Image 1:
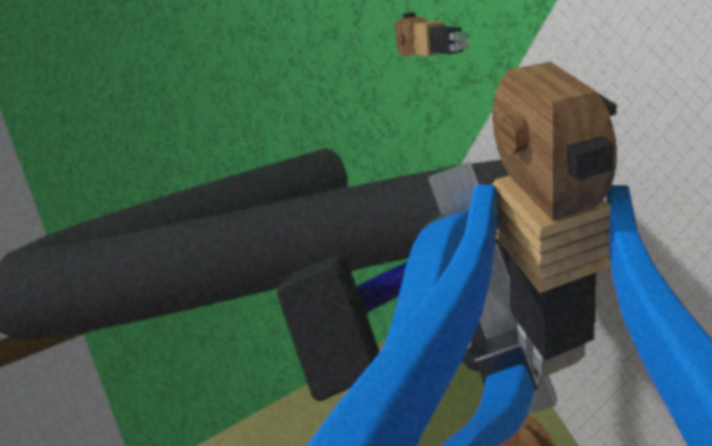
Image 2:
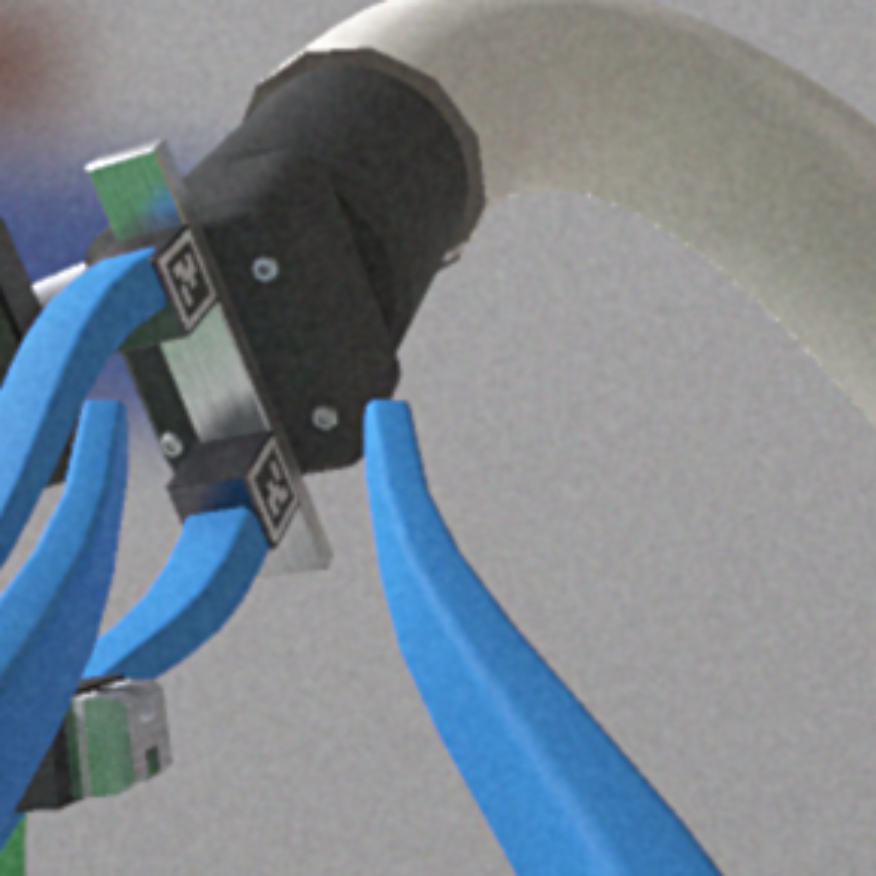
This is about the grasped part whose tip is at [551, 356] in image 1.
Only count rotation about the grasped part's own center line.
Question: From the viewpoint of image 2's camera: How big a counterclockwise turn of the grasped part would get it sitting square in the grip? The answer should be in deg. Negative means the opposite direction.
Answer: 29

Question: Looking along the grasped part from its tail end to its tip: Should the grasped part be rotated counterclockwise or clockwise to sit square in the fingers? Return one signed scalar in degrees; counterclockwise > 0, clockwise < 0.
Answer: -29

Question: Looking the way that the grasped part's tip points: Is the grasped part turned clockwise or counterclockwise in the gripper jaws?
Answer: counterclockwise
